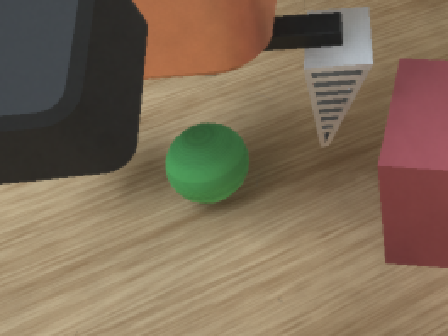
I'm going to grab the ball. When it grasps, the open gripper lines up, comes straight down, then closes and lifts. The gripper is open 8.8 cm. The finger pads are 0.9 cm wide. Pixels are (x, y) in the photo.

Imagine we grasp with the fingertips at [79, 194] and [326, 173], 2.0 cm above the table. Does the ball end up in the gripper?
No.
